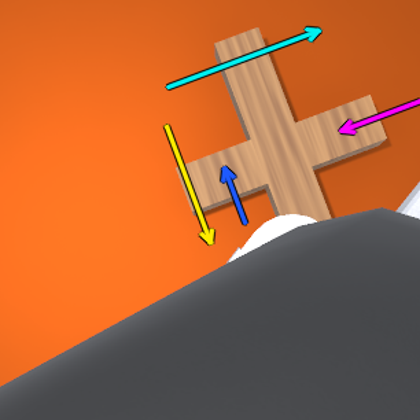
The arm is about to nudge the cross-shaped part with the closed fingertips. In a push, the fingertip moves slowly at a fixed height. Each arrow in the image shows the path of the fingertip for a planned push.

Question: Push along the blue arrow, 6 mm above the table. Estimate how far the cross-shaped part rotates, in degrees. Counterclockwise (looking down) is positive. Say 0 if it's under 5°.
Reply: -20
